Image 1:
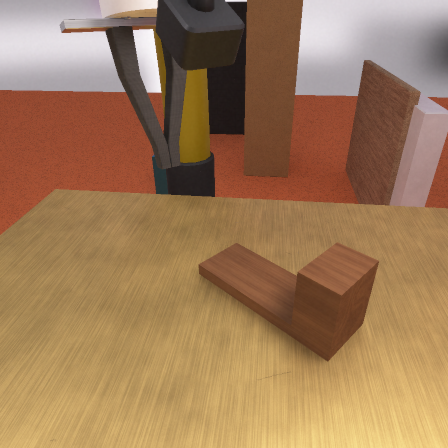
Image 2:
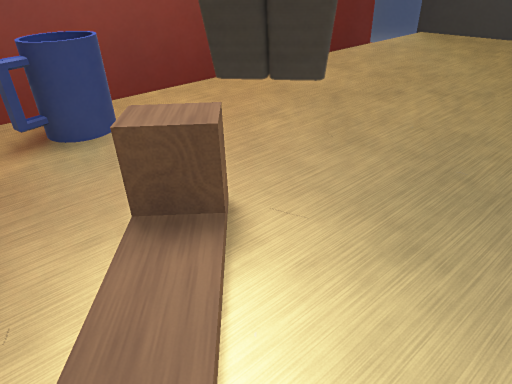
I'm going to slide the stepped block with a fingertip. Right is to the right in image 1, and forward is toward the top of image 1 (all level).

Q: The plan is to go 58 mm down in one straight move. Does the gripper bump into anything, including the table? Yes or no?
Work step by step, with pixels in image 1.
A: Path of the gripper's tip: (169, 166) to (174, 222)
Height above the table: 131 mm to 73 mm
Nothing is in the way.
Answer: No
